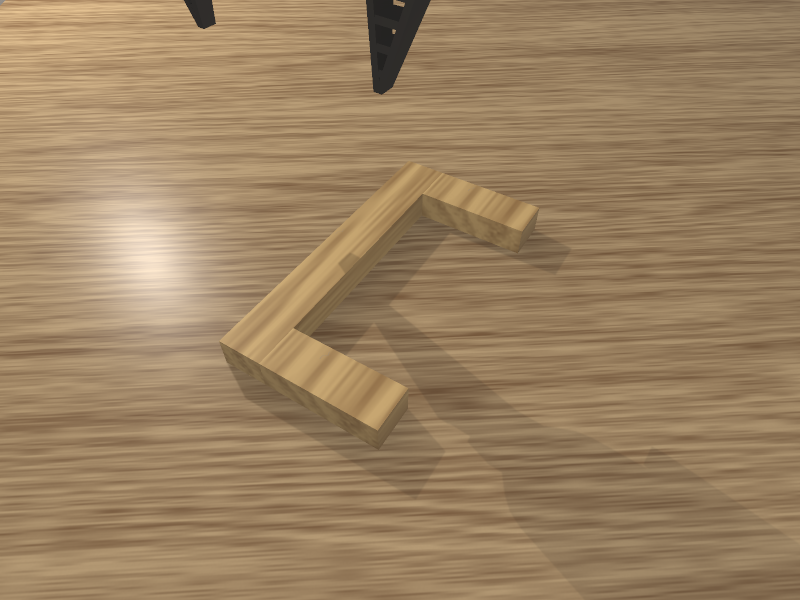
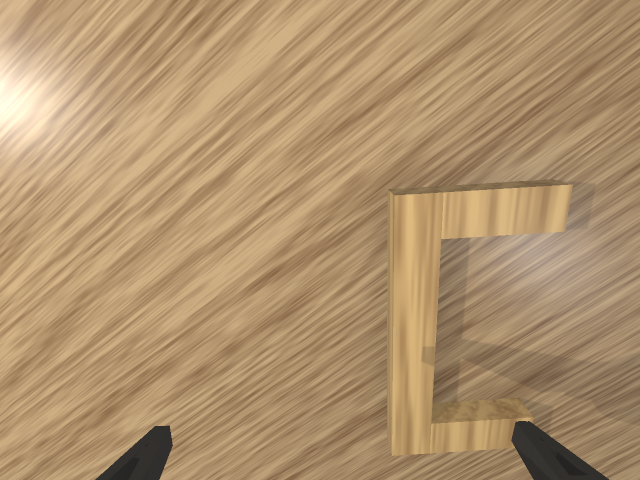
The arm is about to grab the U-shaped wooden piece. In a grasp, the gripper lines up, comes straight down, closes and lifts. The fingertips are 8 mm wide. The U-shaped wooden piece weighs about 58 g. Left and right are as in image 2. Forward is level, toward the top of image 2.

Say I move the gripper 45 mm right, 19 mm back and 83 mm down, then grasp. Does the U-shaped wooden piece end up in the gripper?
Yes

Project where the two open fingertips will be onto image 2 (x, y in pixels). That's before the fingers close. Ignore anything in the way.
(318, 332) and (507, 331)

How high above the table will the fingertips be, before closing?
10 mm

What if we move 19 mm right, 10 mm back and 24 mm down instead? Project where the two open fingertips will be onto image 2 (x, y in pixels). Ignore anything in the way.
(251, 401) and (526, 398)
